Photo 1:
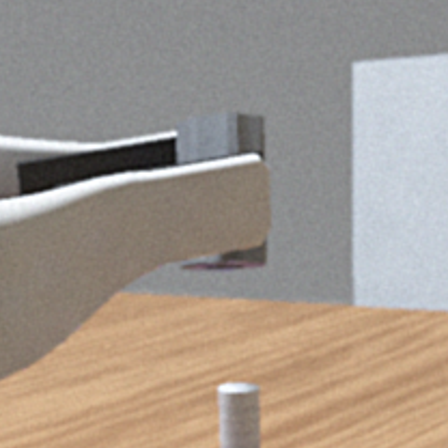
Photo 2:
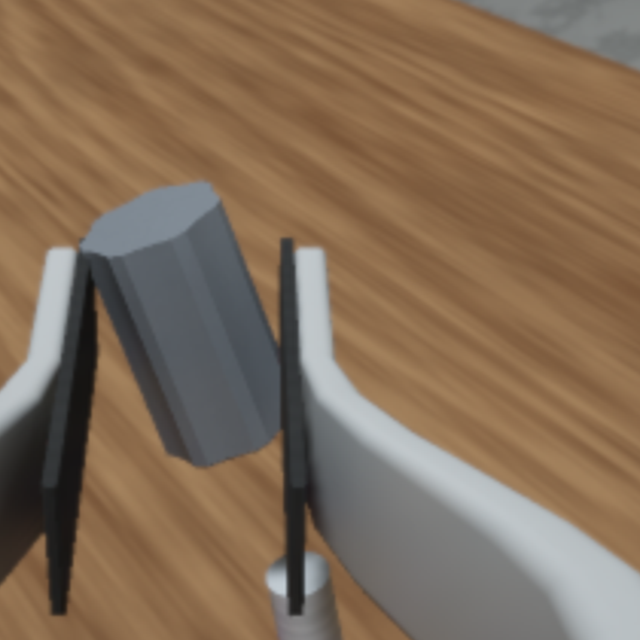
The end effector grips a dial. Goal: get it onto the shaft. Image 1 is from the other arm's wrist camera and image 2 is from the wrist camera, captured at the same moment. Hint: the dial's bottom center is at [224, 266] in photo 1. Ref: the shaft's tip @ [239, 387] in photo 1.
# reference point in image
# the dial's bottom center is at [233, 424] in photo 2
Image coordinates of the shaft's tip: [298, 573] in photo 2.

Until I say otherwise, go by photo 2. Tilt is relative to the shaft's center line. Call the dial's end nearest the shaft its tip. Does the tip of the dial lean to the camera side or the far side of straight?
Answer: It leans to the camera side, by 6.5°.

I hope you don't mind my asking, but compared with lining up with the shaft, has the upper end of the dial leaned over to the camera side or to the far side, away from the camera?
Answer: Far side

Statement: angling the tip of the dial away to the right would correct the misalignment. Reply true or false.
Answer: false

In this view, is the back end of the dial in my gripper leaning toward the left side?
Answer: Yes
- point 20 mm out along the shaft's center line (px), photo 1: [235, 265]
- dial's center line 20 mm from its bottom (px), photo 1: [221, 142]
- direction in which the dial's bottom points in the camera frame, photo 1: [0.03, 1.00, 0.05]
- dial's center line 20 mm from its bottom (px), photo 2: [162, 248]
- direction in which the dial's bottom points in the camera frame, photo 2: [0.34, 0.91, 0.25]
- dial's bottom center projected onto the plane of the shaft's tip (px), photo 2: [265, 580]
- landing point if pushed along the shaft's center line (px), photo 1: [227, 384]
